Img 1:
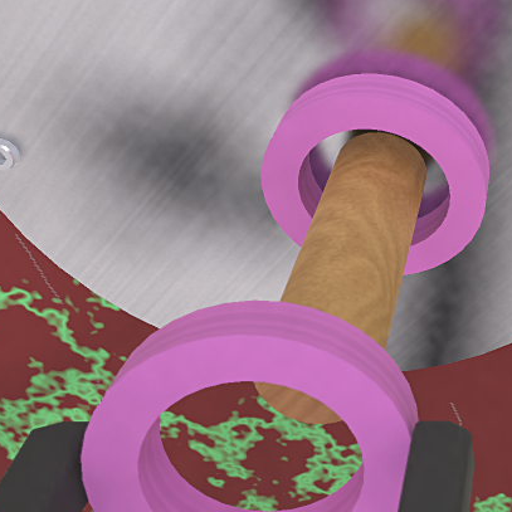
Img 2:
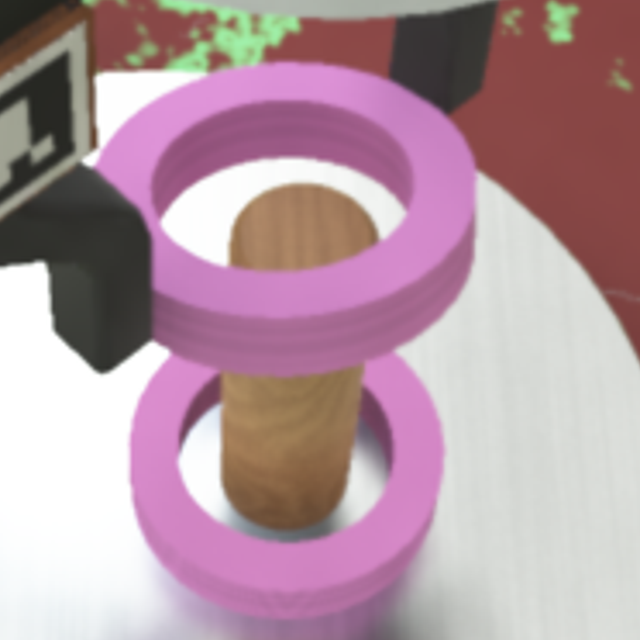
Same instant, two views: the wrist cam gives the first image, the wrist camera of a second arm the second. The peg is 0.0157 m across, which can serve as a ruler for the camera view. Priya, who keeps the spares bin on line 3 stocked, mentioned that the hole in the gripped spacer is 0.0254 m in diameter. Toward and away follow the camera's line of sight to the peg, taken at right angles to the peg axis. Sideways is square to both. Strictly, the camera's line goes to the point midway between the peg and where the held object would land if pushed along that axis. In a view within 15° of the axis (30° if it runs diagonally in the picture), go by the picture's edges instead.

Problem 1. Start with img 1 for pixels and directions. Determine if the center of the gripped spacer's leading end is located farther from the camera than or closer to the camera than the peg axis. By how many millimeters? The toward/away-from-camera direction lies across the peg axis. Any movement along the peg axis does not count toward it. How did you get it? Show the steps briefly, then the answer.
Img 1: leading end at (267, 430), peg at (312, 390)
Img 2: leading end at (285, 242), peg at (305, 237)
Let g be the gap along the axis, d the offset away from img 1's camera, and s the offset to the right in img 1
s ≈ -3.7 mm
In img 1 it looks 5.9 mm out along the axis: 0.77 g + 0.64 d + 0.01 s = 5.9
In img 2 it looks -0.7 mm out along the axis: 0.57 g - 0.73 d + 0.37 s = -0.7
Solving: g = 5.1 mm, d = 3.1 mm
So: 3.1 mm farther

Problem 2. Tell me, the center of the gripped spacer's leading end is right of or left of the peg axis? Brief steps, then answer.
Leading end at (267, 430), peg at (312, 390)
Gap along the axis ≈ 5.2 mm
Pushed straight on, it lands at (278, 398)
Its miss has a component of 29.5 px left
Scale that way ≈ 7.95 px/mm
Offset = 29.5 / 7.95 = 3.7 mm
So: left

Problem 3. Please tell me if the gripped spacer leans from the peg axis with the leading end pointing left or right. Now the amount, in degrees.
1° left

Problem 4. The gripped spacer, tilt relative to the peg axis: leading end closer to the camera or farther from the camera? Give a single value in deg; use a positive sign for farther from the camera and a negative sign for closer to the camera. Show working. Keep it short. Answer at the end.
If it were straight, the gripped spacer would be seen about 53° from end-on
It's seen about 39° from end-on
Its rear end leans 53 - 39 = 14° closer to the camera, so its leading end points farther from the camera
So: 14
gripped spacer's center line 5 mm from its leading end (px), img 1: (258, 457)
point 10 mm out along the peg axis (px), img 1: (291, 455)
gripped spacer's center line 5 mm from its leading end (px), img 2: (283, 203)
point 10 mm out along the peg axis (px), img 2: (310, 178)
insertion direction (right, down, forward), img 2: [-0.06, 0.55, 0.83]
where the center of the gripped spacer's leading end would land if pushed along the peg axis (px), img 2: (282, 271)

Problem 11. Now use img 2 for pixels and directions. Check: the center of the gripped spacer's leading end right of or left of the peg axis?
left

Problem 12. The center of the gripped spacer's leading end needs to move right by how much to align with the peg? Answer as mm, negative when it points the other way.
2.0
